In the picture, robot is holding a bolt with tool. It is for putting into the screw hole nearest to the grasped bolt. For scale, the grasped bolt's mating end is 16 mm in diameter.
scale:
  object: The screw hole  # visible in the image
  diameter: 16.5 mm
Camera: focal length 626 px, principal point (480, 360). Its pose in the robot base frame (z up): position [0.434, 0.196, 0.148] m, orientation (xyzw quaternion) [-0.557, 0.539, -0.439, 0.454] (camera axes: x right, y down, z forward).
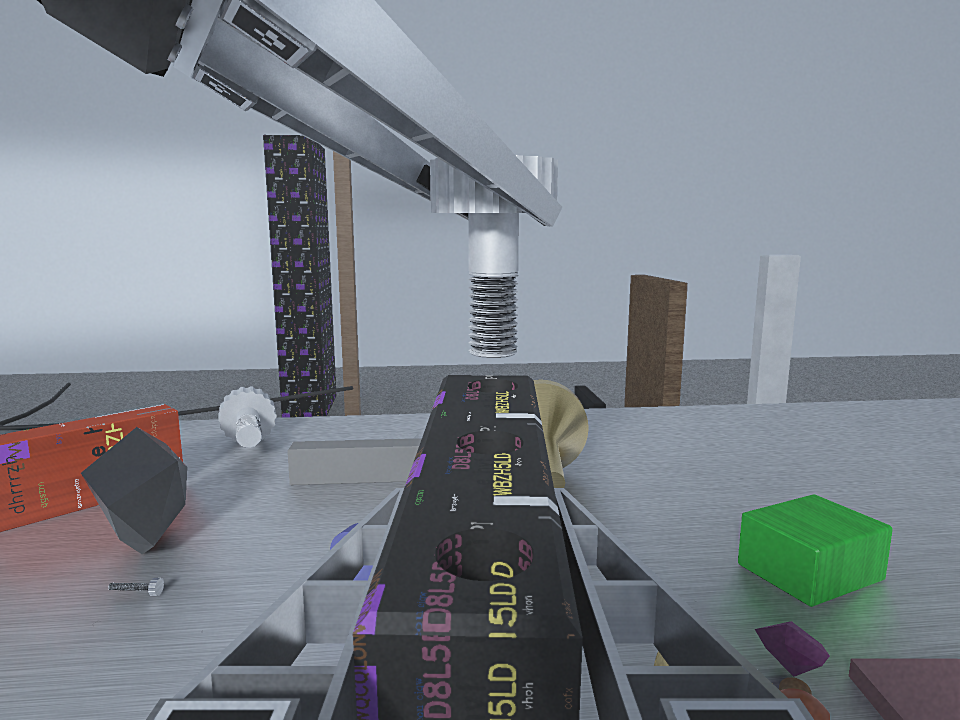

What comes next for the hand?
It's lined up and straight, so push it straight in.
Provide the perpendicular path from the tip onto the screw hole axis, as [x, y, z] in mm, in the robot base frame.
[0.0, 0.0, 0.0]
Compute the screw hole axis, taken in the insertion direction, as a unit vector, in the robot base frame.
[0.03, 0.00, -1.00]
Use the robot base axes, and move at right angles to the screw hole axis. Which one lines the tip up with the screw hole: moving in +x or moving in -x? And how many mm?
0.0 mm
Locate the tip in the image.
(493, 352)
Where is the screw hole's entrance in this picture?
(492, 385)
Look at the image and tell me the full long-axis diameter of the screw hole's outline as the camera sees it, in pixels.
50 px
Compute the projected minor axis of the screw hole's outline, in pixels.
14 px
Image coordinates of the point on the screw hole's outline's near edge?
(492, 392)
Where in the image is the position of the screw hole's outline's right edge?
(518, 385)
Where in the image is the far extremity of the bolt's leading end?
(493, 348)
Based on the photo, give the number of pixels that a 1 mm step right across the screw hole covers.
3.1
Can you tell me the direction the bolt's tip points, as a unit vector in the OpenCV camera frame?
[0.00, 0.97, 0.23]
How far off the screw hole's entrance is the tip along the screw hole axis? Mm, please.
10.9 mm
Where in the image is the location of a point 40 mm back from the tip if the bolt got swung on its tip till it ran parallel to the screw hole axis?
(493, 226)
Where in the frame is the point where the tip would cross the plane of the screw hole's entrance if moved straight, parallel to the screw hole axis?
(492, 385)
